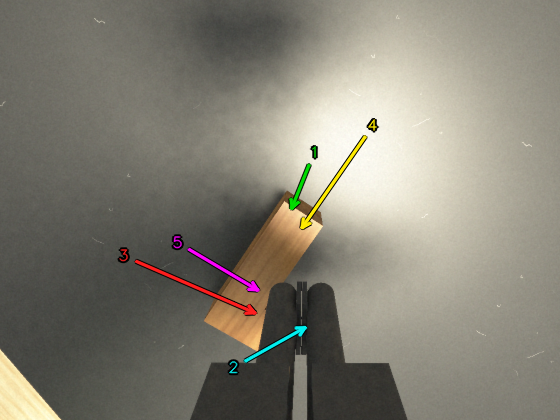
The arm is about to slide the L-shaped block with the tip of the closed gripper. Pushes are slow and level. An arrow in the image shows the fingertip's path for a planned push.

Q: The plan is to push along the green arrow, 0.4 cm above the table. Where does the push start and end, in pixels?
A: From [309, 165] to [291, 208]

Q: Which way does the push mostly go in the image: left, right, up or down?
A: down

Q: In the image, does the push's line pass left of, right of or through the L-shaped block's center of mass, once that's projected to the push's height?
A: Through it

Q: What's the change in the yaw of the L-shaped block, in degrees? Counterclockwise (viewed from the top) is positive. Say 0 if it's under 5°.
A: 0
